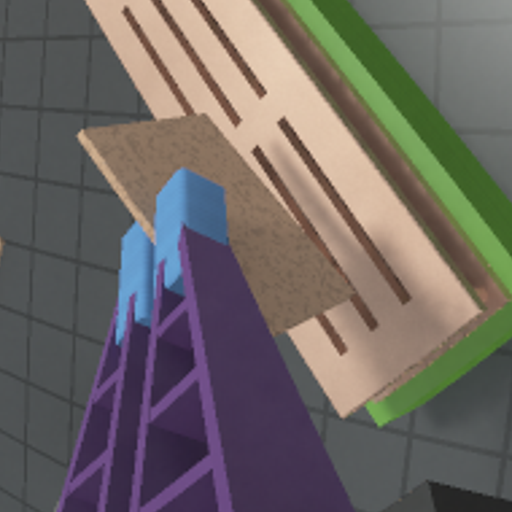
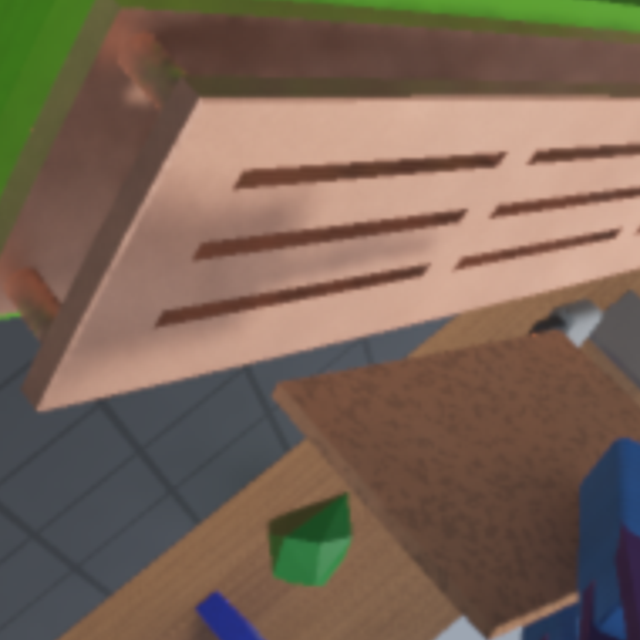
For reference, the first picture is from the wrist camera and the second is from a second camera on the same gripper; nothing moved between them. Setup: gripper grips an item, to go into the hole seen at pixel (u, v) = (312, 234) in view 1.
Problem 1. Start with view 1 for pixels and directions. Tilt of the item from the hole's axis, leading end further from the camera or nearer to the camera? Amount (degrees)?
0°
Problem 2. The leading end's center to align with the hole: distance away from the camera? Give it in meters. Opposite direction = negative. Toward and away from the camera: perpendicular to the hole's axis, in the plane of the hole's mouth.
0.0031
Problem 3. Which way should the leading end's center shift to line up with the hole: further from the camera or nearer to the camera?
Further
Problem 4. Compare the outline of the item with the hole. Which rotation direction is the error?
Counterclockwise
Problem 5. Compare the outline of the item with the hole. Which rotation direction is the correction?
Clockwise
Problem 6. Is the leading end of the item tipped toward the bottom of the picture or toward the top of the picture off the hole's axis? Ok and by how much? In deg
Up, 7°
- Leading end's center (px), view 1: (275, 202)
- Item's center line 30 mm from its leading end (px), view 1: (186, 228)
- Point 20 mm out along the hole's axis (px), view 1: (262, 241)
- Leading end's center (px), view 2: (430, 358)
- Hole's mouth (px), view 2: (346, 231)
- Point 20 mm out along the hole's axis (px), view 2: (446, 337)
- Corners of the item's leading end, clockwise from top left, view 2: (278, 381), (558, 328), (551, 339), (271, 394)
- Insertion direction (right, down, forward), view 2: [-0.69, -0.64, 0.33]
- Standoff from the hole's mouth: 0.0178 m
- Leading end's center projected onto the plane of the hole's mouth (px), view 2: (346, 267)
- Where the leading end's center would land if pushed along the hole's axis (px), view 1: (319, 198)
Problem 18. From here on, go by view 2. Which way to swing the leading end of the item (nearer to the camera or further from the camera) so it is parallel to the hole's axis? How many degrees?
Nearer, 7°
